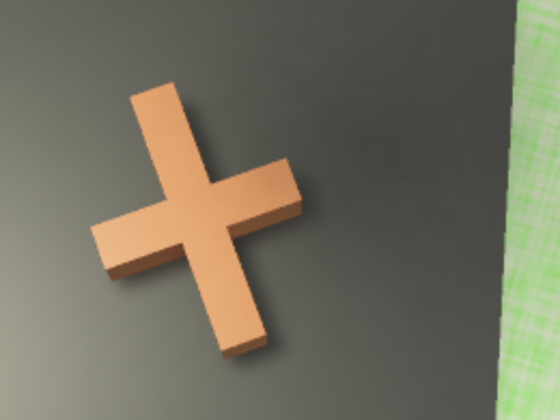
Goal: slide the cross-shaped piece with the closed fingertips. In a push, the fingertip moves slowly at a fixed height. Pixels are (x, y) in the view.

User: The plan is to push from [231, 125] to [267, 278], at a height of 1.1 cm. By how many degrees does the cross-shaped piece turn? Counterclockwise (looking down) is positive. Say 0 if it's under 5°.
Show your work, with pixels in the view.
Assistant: In the view, it goes mostly down.
The center of mass is at [198, 220].
The push's line passes right of the center of mass.
Pushing down, right of the center of mass, turns it clockwise.
Answer: -47
